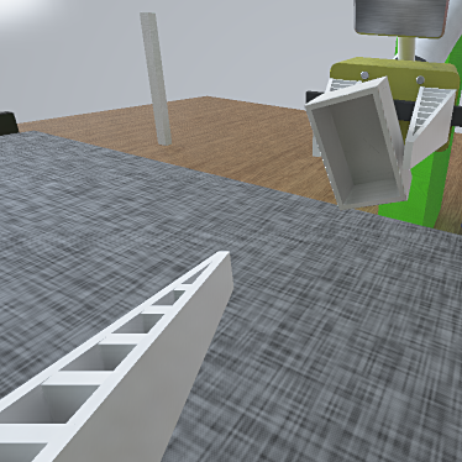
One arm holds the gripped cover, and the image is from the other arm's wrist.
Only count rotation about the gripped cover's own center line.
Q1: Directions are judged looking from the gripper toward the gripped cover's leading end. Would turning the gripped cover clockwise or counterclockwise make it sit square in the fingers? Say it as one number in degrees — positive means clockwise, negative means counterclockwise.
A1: -19.8

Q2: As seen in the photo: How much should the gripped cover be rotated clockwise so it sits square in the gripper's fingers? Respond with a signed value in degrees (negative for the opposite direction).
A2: +19.8

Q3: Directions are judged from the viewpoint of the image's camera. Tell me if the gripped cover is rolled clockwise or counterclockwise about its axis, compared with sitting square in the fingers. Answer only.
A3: counterclockwise

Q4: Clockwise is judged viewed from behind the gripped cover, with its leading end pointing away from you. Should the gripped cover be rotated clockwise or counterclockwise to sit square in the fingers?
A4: counterclockwise
